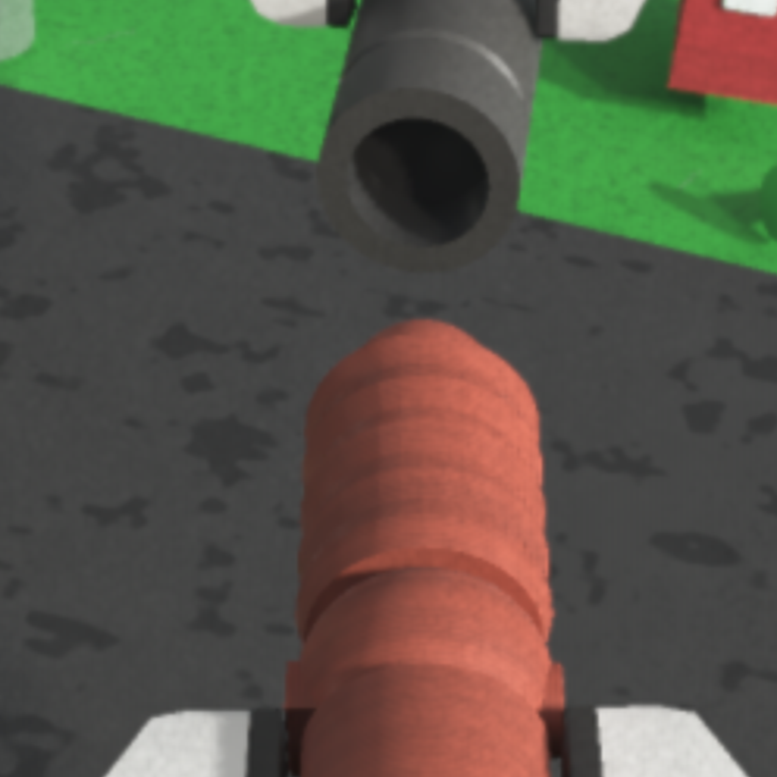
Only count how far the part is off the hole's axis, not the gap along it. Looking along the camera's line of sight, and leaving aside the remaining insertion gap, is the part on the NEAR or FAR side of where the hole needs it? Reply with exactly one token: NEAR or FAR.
FAR
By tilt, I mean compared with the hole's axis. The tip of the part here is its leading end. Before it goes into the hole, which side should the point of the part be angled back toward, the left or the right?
It should be angled back toward the right.
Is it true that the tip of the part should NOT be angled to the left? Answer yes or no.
yes
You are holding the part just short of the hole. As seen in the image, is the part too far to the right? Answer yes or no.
Yes
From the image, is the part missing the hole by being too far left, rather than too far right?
No
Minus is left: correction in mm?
-3.1 mm
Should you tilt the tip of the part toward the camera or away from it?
toward
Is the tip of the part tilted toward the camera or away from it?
away
